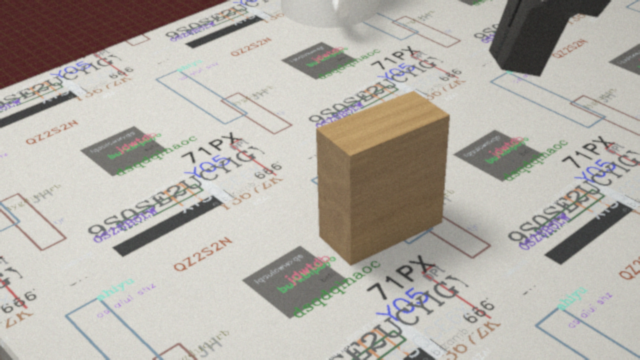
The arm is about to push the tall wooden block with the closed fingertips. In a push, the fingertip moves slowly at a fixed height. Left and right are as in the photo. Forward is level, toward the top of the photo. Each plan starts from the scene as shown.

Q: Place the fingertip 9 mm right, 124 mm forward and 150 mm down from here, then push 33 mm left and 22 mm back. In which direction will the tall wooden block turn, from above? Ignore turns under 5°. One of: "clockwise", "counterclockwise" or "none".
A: none

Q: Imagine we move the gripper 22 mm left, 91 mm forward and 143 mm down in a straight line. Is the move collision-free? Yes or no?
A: No

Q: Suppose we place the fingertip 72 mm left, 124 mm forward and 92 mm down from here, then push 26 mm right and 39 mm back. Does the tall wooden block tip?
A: Yes

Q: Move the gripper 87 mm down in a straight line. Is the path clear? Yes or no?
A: Yes

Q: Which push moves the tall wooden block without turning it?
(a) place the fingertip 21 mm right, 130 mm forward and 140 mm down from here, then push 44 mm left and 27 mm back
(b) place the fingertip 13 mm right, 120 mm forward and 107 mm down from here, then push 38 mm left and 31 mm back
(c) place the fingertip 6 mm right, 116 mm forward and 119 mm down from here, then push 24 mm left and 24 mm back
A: (a)

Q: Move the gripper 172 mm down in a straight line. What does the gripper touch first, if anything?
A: The table

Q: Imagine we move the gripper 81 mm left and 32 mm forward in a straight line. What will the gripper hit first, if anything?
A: Nothing
